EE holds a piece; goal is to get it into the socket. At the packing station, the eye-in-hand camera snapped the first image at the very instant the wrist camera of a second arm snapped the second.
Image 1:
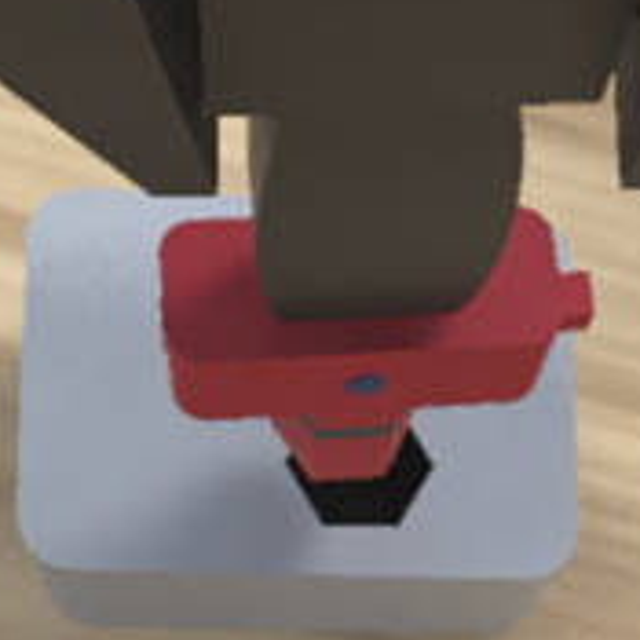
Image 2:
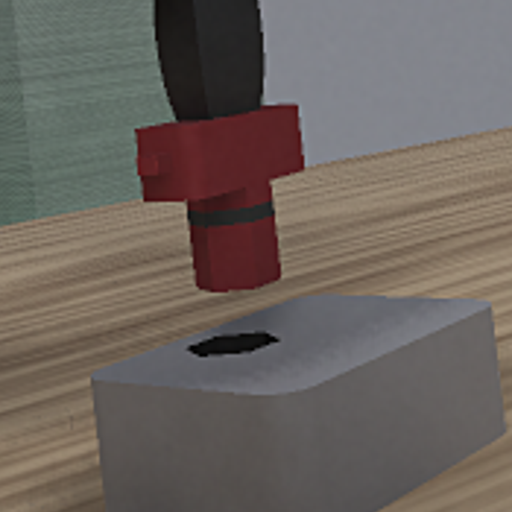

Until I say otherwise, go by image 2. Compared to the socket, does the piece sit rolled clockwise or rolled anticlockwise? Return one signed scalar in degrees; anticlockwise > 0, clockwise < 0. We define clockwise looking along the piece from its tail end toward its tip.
6
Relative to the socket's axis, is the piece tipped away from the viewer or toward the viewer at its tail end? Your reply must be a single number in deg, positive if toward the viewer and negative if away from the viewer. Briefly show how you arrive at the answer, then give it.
If it were straight, the piece would be seen about 80° from end-on
It's seen about 80° from end-on
Its tail end leans 80 - 80 = 0°
Answer: 0
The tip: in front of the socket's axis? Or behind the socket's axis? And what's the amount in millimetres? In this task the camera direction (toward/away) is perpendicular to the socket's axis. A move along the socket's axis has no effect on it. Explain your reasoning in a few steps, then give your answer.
Image 2: tip at x=239, y=284, socket at x=232, y=344
Image 1: tip at x=341, y=422, socket at x=359, y=463
Let g be the gap along the axis, d the offset away from image 2's camera, and s the offset to the right in image 2
s ≈ 2.1 mm
In image 2 it looks 9.3 mm out along the axis: 0.98 g + 0.21 d = 9.3
In image 1 it looks 3.6 mm out along the axis: 0.38 g - 0.74 d + 0.55 s = 3.6
Solving: g = 9.2 mm, d = 1.4 mm
Answer: Behind, 1.4 mm
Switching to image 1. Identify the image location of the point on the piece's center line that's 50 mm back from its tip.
x=390, y=108
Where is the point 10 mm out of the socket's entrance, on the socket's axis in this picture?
x=367, y=424
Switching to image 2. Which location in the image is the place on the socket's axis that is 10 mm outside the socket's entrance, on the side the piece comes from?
x=225, y=282
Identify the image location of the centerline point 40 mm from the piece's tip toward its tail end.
x=210, y=39
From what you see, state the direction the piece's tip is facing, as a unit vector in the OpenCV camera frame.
[0.12, 0.99, -0.02]
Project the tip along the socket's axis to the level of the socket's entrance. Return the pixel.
x=245, y=340
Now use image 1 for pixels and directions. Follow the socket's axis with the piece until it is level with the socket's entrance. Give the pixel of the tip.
x=335, y=458
